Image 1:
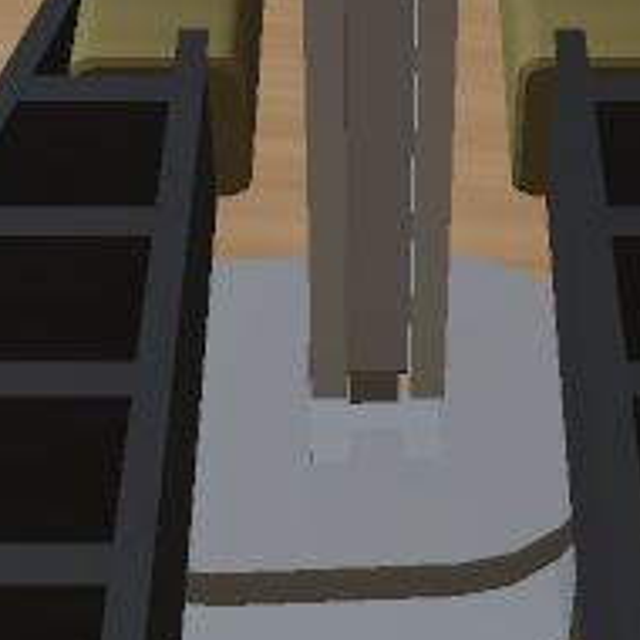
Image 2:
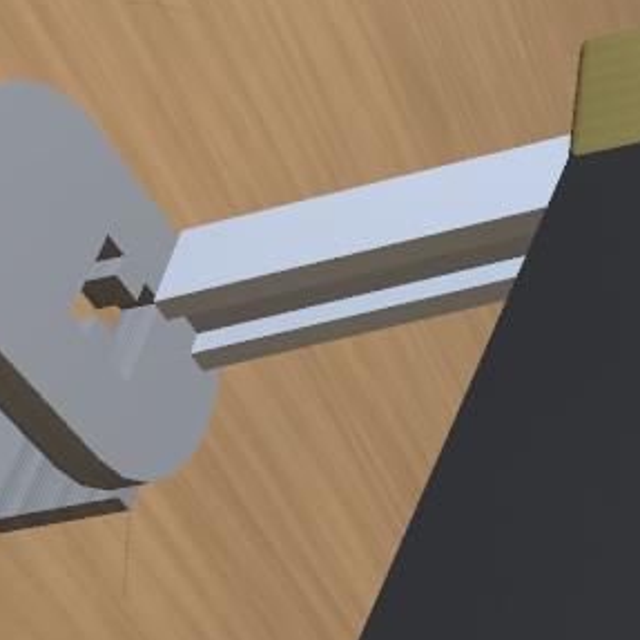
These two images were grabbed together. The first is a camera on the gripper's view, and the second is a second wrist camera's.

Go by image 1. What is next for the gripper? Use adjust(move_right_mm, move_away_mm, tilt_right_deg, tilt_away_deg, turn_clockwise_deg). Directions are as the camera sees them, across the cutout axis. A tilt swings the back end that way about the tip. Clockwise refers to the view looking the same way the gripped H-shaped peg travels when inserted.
adjust(-0.3, 1.1, 0, -3, -2)
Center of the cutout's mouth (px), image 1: (375, 398)
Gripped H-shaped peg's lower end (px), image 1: (378, 344)
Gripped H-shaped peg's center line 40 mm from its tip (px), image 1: (380, 33)
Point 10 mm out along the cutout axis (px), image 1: (375, 337)
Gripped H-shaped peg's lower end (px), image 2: (192, 300)
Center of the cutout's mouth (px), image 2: (117, 307)
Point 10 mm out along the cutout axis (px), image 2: (190, 293)
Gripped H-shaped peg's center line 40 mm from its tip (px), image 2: (502, 225)
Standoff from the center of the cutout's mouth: 10.5 mm
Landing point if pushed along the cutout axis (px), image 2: (115, 315)
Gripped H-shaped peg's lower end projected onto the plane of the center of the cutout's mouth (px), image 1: (378, 408)

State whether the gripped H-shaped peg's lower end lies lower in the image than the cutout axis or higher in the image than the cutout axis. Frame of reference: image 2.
Lower

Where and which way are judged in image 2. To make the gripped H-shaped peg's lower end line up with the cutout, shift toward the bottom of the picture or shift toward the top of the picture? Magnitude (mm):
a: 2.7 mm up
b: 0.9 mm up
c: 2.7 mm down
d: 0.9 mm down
b
